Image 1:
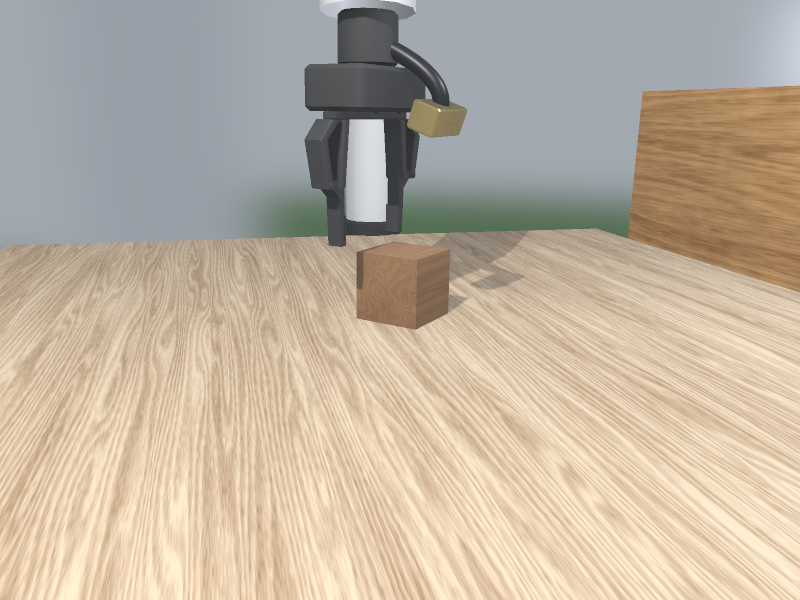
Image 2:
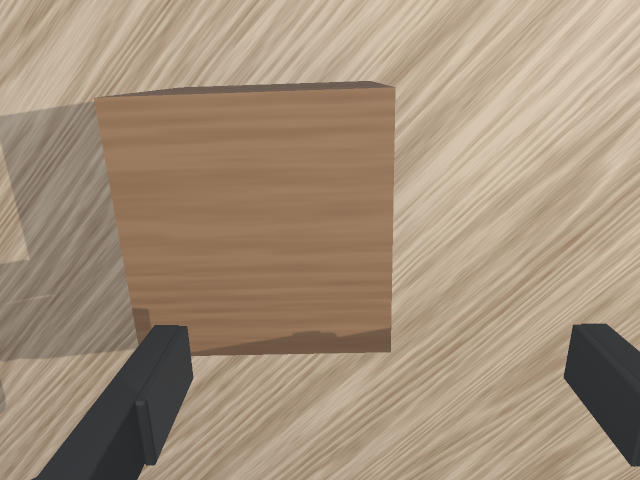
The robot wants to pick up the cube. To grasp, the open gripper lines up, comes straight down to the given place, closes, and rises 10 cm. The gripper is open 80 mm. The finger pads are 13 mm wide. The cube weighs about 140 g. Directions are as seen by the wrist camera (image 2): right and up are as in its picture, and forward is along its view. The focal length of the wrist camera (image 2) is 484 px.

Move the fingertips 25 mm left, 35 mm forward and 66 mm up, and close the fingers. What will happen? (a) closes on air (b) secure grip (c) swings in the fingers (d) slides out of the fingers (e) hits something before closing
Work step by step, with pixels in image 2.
Open fingertips: (136, 93) and (417, 90)
Their height above the table: 20 mm
Way in: clear.
The fingers overlap it by 42 mm from their tips.
Width at the pads: 60 mm
Once gripped, the pads press on it head-on.
Weight: about 140 g
Center of mass: (270, 200), 29 mm horizontally from the middle of where it's gripped
The pads can hold that.
Answer: b

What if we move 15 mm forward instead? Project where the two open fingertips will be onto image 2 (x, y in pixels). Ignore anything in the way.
(207, 338) and (536, 337)

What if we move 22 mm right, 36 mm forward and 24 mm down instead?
(301, 405) and (581, 405)

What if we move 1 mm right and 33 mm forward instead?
(225, 325) and (510, 324)

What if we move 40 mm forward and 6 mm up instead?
(226, 300) and (498, 298)

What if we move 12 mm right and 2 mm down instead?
(244, 363) and (621, 362)

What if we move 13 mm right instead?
(252, 351) and (629, 350)

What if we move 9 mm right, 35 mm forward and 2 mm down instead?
(254, 329) and (535, 328)
